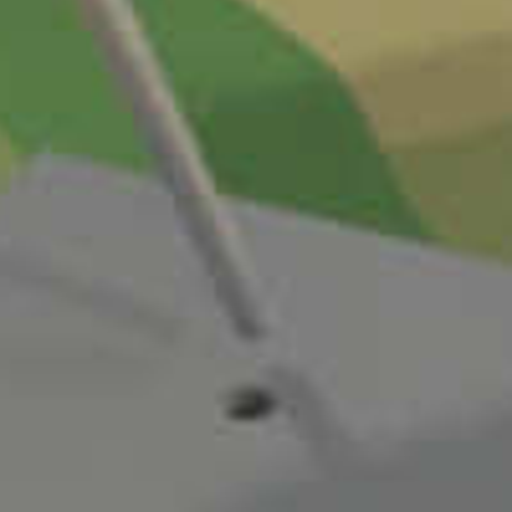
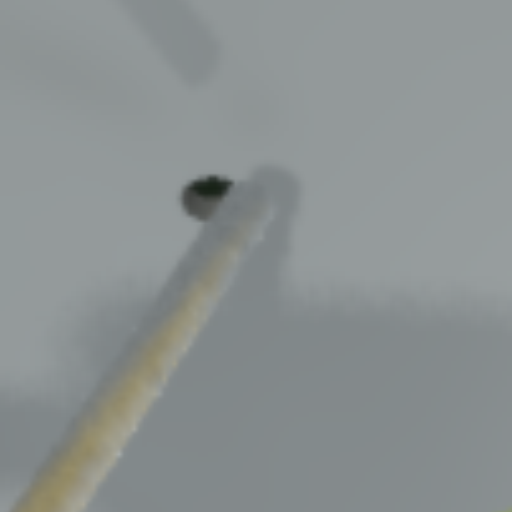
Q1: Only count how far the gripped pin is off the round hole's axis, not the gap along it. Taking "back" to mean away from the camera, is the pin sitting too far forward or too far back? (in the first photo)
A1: too far back

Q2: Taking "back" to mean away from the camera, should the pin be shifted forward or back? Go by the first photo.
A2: forward

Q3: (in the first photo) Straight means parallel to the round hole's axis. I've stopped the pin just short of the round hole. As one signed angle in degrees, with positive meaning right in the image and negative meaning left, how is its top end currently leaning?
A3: -19.3°

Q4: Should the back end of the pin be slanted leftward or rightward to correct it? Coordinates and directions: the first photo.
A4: It should be slanted rightward.

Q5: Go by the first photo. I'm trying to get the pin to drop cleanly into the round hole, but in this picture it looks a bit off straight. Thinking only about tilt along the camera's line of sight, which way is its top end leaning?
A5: Toward the camera

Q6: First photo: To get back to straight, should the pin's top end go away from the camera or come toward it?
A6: Away
